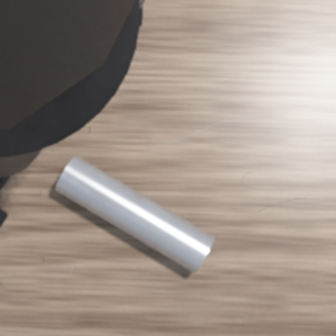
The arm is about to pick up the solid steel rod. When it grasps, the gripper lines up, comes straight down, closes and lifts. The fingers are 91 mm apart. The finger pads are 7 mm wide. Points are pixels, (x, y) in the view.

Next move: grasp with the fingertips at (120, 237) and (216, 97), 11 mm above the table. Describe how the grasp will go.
It's held firmly, and lifts cleanly.
